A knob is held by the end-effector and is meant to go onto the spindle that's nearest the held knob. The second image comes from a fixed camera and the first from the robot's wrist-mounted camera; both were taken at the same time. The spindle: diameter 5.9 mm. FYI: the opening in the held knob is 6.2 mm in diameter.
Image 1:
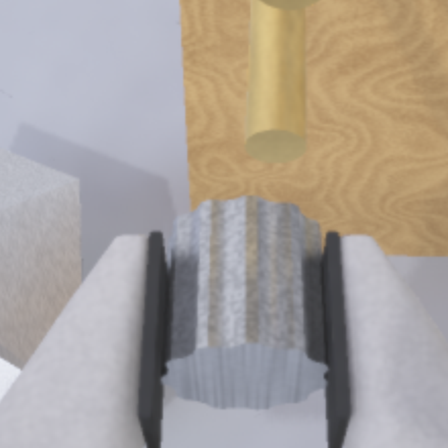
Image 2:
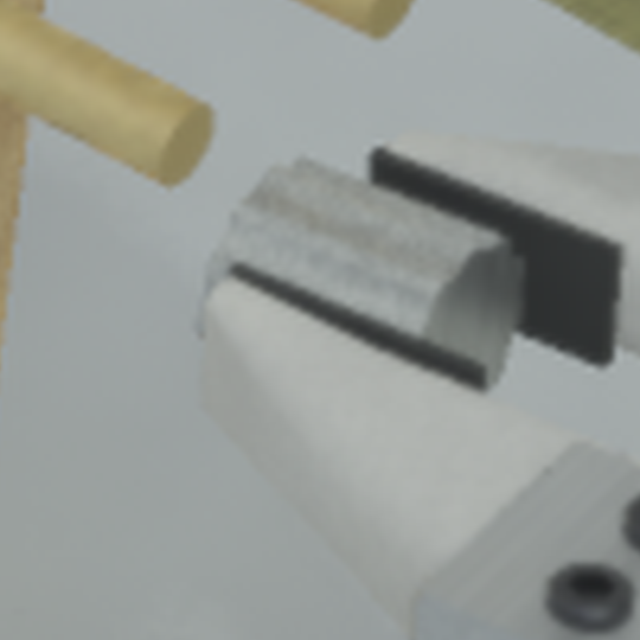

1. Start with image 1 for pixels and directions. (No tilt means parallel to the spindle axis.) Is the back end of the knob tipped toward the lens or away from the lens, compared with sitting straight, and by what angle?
Toward the lens, 5.0°

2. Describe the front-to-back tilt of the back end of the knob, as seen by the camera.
Leaning toward the camera

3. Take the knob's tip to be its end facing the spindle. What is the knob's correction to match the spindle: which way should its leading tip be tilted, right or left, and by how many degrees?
Right, 2.1 degrees

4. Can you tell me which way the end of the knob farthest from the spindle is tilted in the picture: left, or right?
Right

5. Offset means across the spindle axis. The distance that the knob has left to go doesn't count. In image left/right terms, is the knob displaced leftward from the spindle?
Yes

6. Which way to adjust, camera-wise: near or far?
Near.

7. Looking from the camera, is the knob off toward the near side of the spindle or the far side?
Far side
